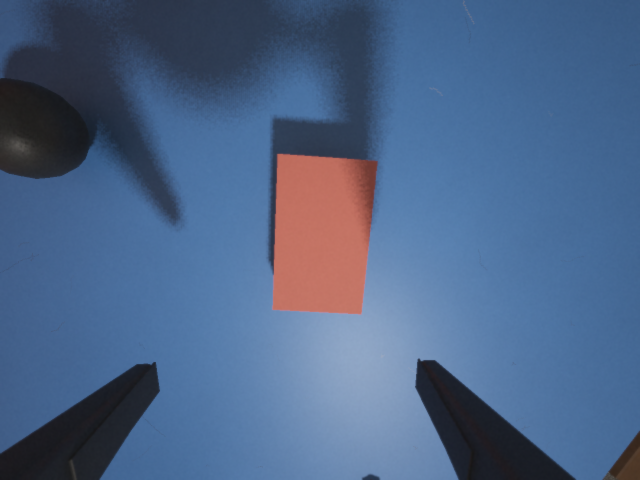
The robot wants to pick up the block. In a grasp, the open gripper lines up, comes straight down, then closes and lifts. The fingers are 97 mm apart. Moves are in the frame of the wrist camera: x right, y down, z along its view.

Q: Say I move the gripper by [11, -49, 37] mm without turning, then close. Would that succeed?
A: Yes
